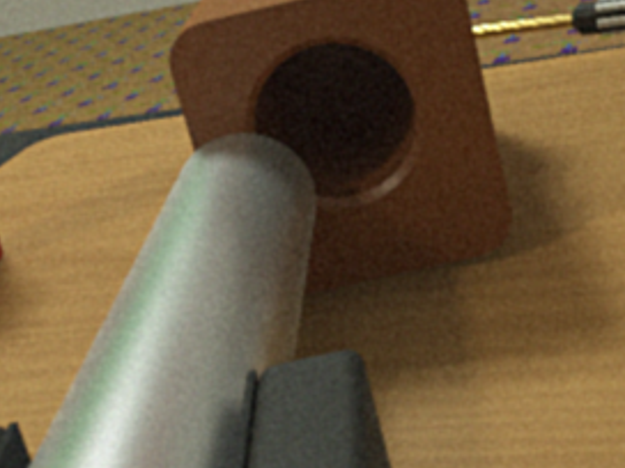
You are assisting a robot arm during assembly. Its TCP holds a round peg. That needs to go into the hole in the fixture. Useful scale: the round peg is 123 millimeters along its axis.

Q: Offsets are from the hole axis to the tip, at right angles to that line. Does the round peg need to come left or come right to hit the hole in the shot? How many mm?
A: Right, 17 mm
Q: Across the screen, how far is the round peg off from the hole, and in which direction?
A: 17 mm to the left
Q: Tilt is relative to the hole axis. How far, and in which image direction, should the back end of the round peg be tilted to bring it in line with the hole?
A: 2.3° to the right
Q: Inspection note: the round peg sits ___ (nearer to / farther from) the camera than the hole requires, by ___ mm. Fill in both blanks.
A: Farther from, 19 mm
